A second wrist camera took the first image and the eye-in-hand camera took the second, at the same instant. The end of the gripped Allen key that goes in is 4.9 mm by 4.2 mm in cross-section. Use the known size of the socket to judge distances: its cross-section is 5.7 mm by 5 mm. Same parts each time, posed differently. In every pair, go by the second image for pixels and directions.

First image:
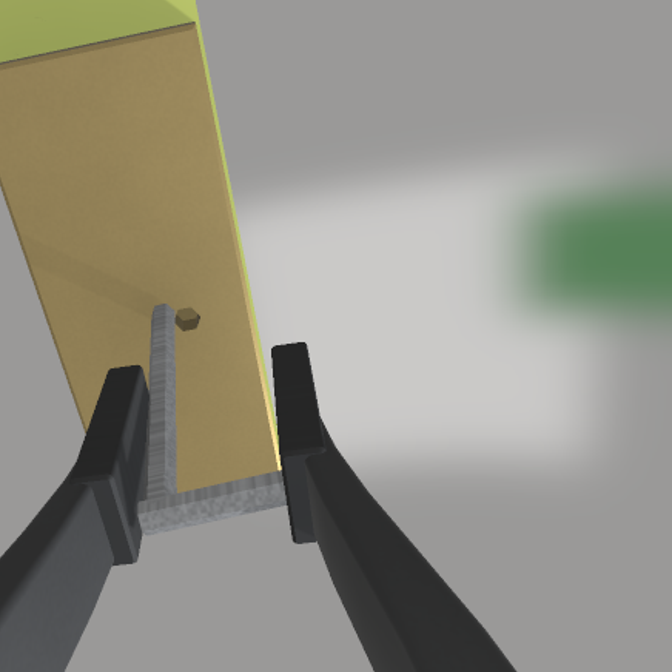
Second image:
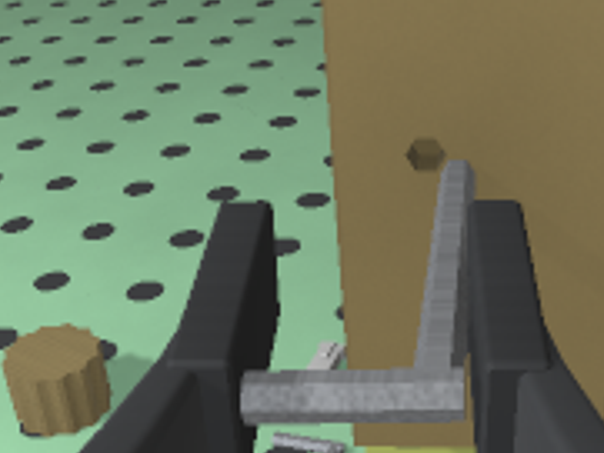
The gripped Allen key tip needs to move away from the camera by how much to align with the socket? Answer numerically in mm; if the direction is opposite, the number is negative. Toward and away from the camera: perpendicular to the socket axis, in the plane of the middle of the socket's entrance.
-2
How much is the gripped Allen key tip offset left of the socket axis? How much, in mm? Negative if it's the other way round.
-5
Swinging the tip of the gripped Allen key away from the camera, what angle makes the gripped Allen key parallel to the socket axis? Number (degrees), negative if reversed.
-5.8
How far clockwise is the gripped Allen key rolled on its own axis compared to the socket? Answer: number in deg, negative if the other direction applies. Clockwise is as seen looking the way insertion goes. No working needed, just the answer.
-2.3

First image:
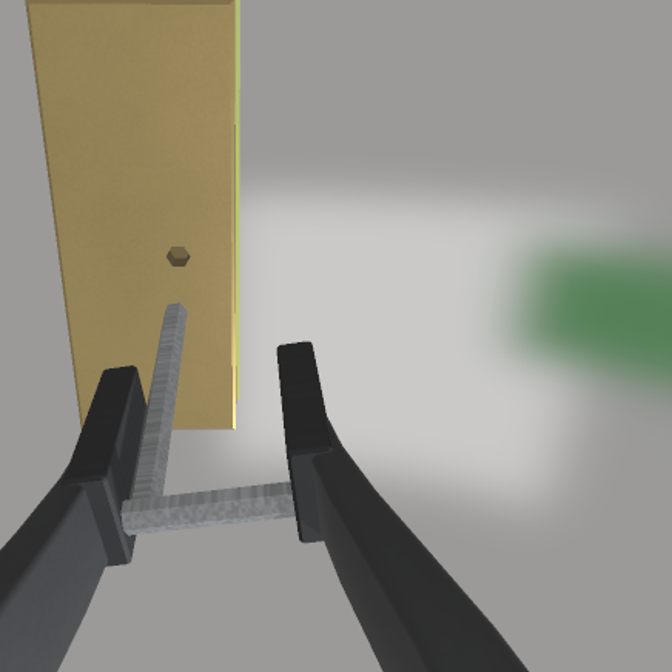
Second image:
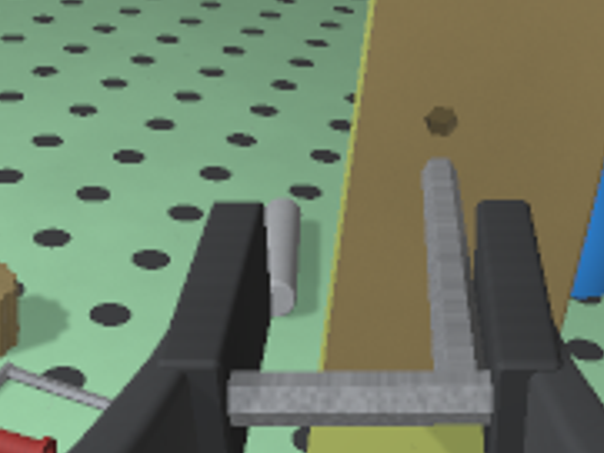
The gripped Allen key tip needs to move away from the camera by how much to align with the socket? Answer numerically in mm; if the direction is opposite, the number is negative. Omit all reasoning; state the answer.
3
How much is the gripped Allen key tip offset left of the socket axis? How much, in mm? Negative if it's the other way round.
1
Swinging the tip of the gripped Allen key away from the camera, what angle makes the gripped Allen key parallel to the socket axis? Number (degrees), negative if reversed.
-4.2
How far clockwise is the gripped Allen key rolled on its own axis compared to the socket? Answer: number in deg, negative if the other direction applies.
-8.8

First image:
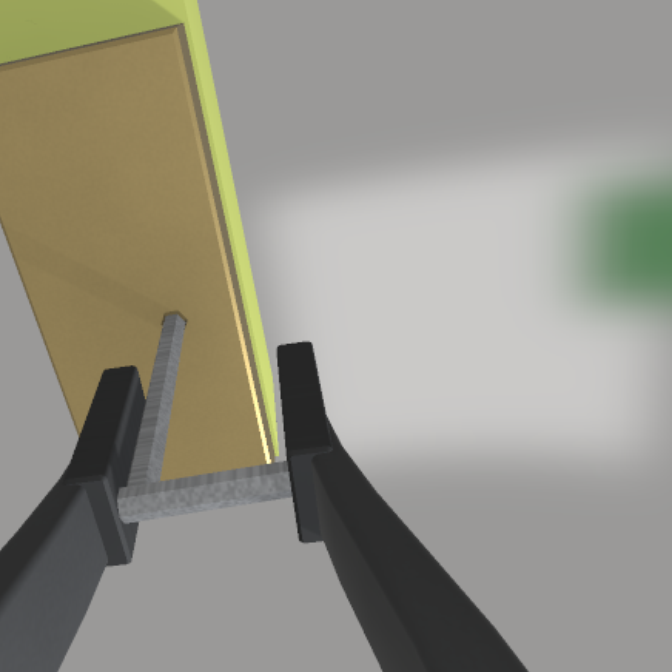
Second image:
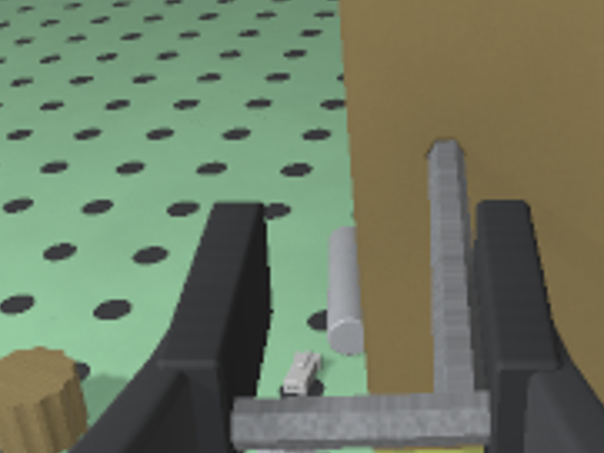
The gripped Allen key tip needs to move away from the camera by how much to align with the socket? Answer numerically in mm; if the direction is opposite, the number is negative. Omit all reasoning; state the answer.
0
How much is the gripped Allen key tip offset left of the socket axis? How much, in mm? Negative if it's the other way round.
0
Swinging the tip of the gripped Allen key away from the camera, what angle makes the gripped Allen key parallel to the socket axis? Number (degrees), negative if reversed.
-0.2
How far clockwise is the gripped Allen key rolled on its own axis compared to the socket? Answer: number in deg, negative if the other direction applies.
0.0

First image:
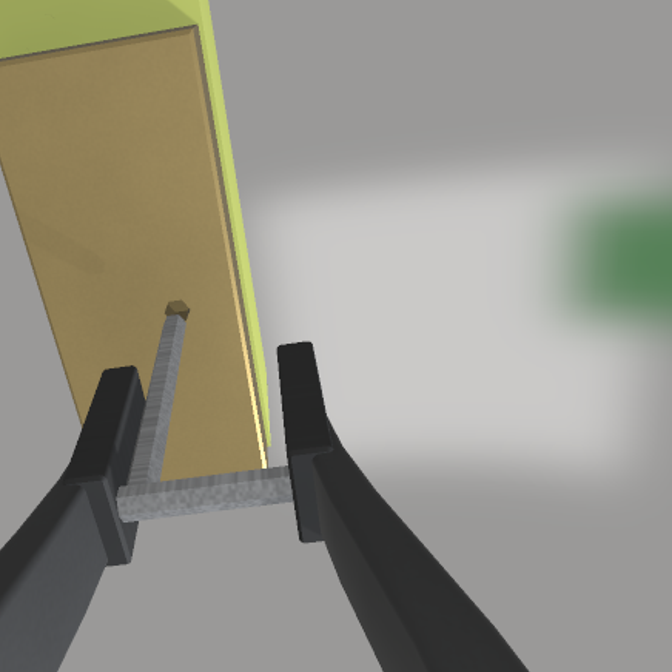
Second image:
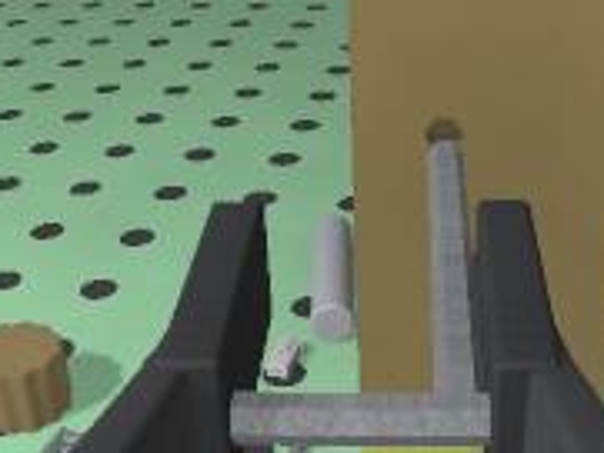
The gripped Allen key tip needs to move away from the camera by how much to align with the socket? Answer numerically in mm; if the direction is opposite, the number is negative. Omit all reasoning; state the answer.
0
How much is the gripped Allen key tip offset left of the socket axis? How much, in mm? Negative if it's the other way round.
0
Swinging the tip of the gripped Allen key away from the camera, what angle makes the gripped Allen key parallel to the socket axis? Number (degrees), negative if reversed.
0.0
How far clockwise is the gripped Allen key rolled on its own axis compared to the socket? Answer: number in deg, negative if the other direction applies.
0.0
